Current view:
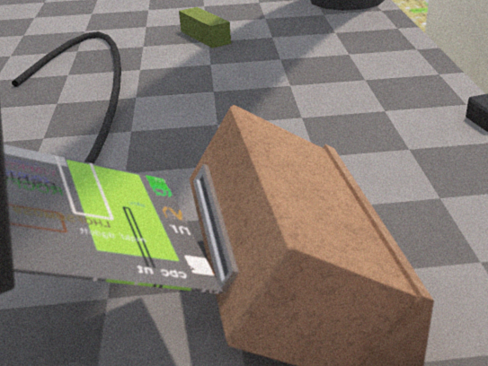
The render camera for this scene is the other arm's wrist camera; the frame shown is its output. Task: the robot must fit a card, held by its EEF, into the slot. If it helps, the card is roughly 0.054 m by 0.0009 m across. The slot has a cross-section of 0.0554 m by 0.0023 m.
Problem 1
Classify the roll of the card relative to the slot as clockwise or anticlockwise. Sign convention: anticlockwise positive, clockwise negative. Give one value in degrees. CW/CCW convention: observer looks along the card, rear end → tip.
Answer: 0
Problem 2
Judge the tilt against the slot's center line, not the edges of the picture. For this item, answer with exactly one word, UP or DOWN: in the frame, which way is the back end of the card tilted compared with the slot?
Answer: DOWN
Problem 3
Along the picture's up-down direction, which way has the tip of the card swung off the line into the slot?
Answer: Upward
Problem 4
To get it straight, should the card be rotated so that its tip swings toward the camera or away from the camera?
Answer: Toward the camera
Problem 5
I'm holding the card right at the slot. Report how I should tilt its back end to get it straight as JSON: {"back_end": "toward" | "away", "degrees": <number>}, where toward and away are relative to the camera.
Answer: {"back_end": "away", "degrees": 10}
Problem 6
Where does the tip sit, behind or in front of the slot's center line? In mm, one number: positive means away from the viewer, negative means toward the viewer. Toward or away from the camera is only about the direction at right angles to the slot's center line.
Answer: -4
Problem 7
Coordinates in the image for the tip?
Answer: (190, 231)
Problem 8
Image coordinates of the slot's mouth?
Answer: (210, 220)
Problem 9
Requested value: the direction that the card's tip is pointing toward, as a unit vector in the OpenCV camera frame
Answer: [0.80, 0.13, 0.59]
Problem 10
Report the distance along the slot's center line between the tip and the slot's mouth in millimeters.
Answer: 6 mm
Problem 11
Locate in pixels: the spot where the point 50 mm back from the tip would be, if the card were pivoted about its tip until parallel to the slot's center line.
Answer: (17, 167)
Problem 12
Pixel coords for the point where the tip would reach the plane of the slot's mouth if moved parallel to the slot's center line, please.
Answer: (208, 237)
